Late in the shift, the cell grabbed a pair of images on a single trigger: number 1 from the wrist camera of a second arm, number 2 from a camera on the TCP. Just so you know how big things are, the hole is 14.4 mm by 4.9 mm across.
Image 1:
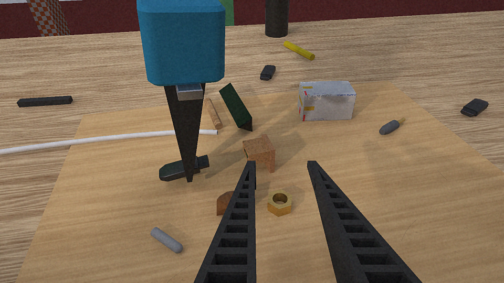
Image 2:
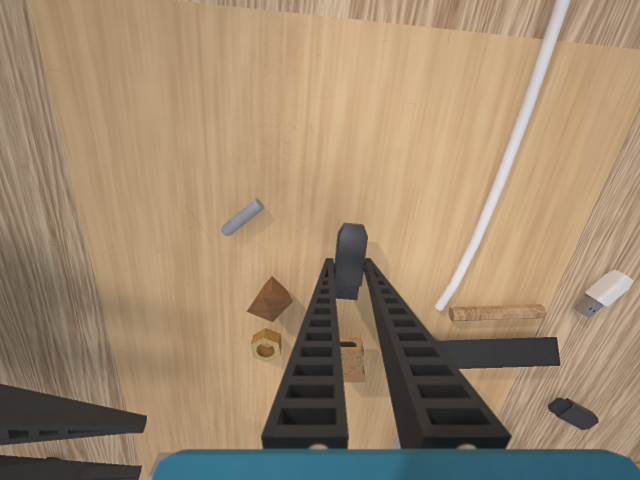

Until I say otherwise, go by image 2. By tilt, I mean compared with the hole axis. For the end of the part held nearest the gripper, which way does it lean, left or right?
right
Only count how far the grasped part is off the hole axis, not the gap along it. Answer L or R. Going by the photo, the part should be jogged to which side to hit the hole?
R
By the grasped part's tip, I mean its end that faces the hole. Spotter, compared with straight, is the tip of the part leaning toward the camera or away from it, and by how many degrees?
Toward the camera, 10.7°
